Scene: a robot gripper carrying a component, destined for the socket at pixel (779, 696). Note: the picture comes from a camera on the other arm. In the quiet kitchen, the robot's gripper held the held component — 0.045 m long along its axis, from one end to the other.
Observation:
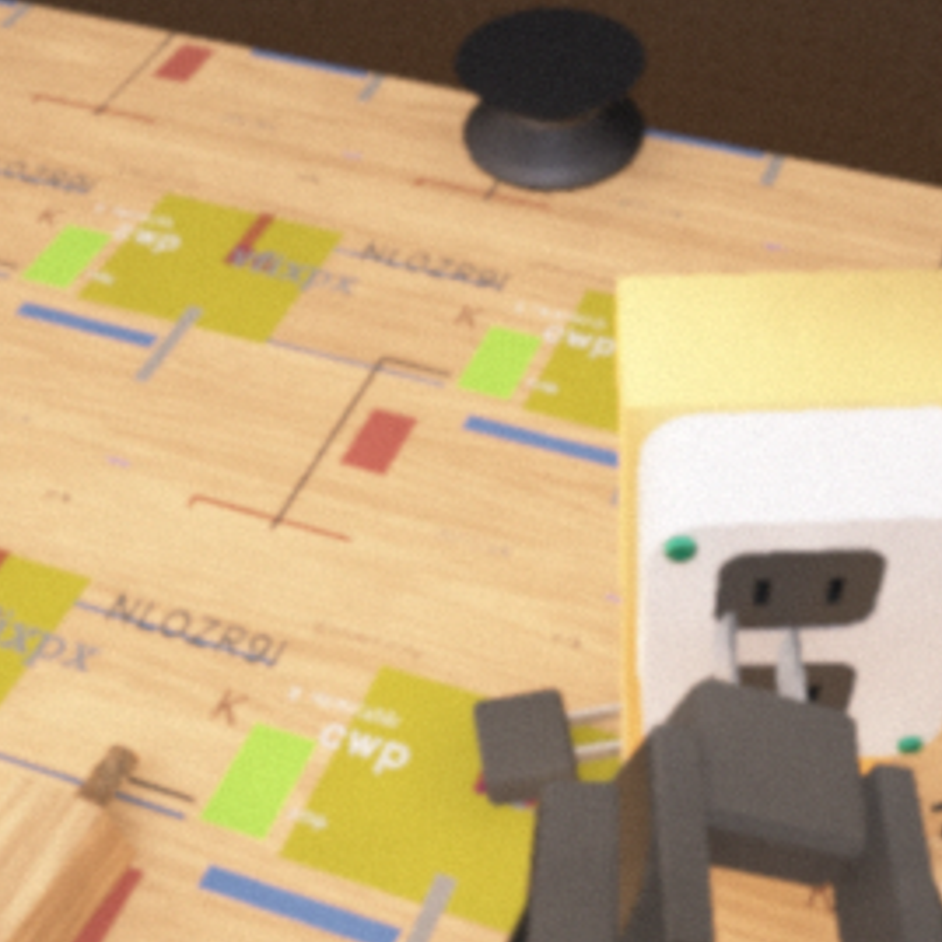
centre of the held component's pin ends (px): (756, 629)
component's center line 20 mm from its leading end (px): (760, 724)
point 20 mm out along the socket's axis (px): (790, 787)
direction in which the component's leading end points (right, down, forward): [0.03, -0.82, 0.57]
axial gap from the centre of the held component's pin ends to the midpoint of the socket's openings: 1.1 mm
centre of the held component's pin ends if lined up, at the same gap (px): (780, 701)
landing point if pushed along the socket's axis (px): (755, 624)
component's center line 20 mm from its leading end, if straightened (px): (767, 725)
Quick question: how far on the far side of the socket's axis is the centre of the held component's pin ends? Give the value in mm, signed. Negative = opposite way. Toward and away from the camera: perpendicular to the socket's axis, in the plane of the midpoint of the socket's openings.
-25.0
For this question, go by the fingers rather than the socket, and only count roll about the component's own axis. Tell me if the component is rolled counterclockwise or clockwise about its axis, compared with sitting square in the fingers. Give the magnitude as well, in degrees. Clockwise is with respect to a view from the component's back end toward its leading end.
0 degrees
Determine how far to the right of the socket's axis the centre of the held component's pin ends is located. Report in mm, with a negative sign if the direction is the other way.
-2.7
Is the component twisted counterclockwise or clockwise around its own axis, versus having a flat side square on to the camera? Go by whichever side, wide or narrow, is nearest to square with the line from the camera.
clockwise
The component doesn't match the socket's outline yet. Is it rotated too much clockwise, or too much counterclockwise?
It's rotated too much clockwise.
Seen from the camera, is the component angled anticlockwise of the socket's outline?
No
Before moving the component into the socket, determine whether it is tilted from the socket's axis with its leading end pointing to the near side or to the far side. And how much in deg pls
far side, 2 degrees
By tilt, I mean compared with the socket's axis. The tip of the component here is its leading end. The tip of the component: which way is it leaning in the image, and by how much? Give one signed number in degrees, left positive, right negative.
-3°
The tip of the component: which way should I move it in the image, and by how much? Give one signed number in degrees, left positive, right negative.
3°
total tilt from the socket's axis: 4 degrees
